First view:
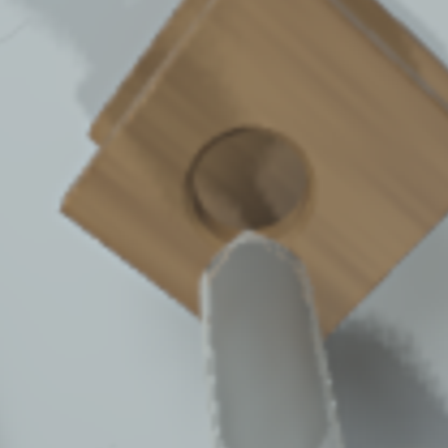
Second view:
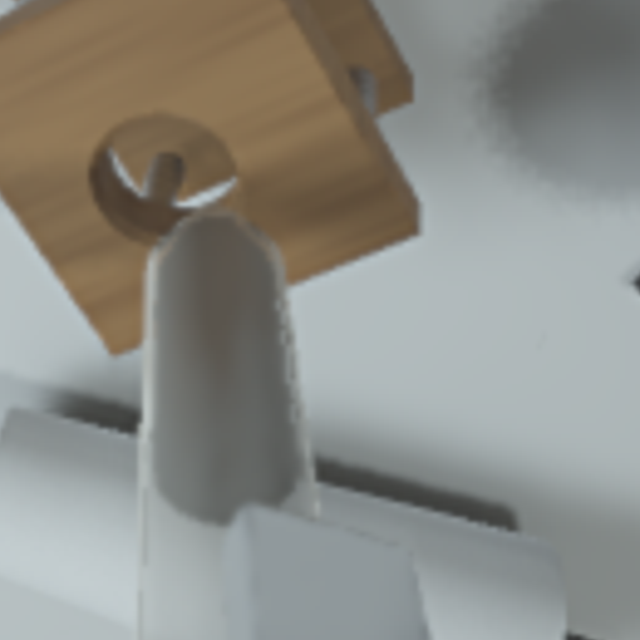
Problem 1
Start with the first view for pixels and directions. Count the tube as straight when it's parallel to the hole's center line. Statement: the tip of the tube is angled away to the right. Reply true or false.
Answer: false
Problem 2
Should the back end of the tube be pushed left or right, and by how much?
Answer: Left, 5°
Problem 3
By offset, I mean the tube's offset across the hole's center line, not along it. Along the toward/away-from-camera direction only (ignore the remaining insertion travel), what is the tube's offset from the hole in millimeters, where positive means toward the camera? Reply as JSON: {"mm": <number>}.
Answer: {"mm": -5}
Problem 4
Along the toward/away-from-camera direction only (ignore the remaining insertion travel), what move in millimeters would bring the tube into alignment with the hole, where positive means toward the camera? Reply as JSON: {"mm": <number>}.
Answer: {"mm": 5}
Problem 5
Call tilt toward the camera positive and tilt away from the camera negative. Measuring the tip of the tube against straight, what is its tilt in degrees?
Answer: +7°
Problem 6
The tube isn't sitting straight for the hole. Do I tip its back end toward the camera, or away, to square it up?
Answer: Toward
